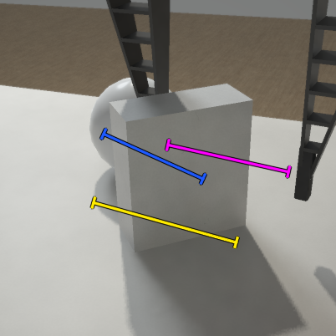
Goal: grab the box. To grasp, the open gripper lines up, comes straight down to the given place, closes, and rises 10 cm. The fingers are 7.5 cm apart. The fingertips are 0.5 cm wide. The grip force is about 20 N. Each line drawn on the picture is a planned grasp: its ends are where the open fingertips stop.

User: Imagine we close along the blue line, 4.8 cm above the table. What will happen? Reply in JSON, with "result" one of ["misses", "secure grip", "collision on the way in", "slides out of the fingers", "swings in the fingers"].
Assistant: {"result": "secure grip"}
